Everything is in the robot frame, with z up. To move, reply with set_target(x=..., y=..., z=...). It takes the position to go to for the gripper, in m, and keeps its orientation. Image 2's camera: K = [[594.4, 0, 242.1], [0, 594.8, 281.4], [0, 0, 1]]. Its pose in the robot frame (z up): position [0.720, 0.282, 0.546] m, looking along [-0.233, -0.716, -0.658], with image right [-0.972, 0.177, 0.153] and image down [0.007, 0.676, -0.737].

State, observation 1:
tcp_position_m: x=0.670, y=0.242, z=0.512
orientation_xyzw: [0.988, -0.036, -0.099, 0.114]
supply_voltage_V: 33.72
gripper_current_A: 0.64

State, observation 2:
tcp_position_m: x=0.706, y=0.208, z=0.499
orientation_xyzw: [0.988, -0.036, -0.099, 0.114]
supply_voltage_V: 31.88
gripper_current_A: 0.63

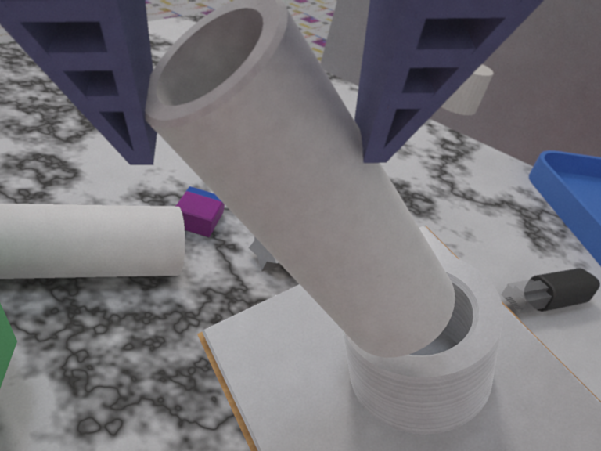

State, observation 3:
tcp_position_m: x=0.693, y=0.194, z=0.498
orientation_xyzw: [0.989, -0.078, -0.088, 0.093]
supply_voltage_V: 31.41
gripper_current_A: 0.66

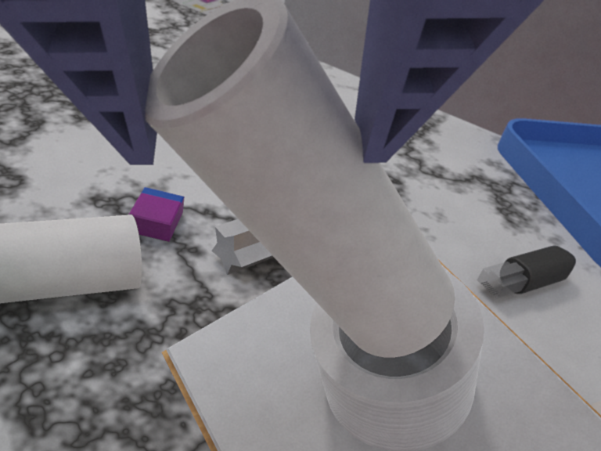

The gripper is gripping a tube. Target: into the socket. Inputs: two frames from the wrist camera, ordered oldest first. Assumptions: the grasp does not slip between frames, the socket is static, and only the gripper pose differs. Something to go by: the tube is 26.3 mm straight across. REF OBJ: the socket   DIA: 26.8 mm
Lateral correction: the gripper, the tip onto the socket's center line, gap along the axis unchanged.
set_target(x=0.694, y=0.194, z=0.497)

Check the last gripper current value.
0.66 A
